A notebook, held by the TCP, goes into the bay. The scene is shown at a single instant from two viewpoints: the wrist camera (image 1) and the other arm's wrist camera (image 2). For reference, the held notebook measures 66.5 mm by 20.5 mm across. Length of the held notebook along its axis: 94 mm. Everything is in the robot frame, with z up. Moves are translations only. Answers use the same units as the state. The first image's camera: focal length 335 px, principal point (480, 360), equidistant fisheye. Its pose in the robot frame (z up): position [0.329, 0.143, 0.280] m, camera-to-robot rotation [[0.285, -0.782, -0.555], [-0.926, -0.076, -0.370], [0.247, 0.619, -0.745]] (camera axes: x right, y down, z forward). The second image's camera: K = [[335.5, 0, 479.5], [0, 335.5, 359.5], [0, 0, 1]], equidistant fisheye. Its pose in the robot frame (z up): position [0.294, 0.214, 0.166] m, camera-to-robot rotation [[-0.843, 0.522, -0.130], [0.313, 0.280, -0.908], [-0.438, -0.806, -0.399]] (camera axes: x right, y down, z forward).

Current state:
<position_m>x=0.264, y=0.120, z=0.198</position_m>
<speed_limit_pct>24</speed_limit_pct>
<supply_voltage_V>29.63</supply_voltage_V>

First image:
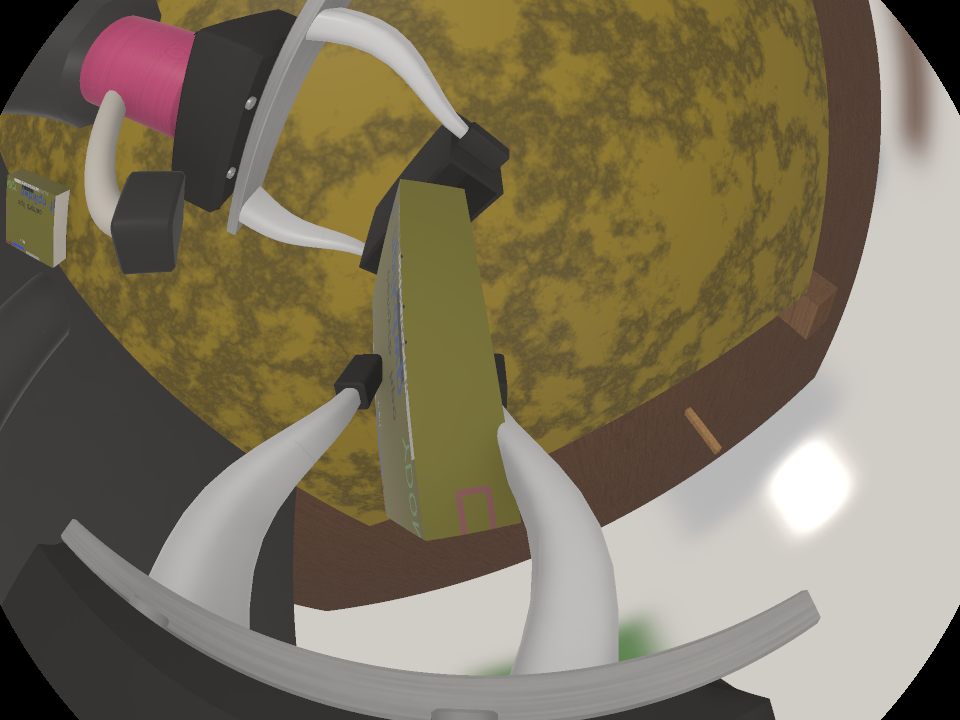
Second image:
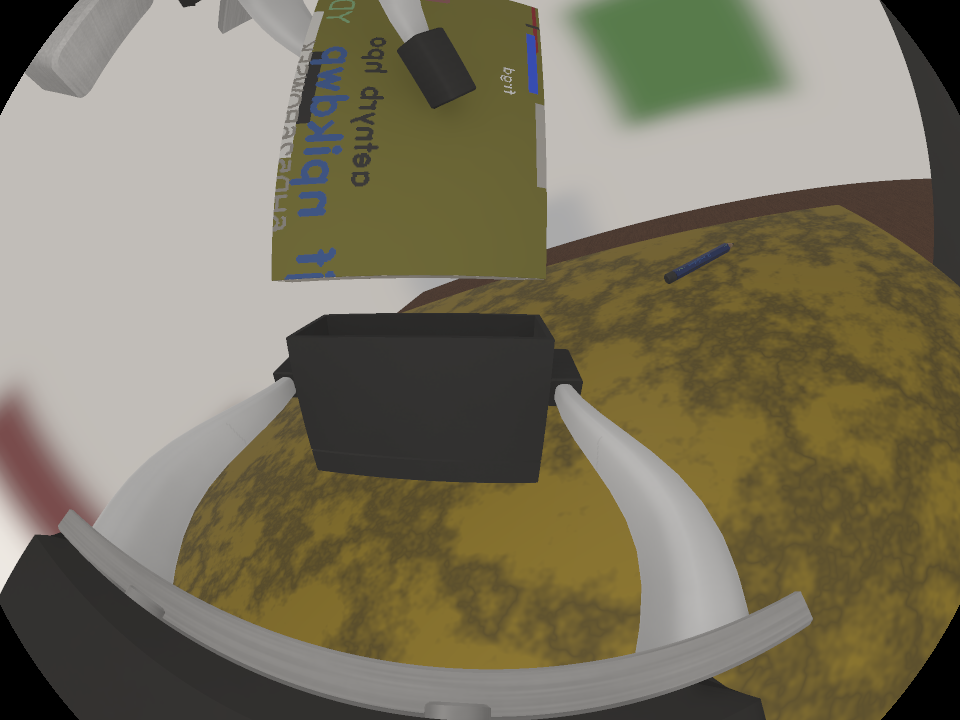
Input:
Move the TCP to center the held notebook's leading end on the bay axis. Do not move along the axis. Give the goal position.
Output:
x=0.262, y=0.116, z=0.197
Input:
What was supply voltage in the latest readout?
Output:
29.63 V
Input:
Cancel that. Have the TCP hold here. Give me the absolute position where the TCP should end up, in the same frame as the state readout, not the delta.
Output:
x=0.264, y=0.120, z=0.198
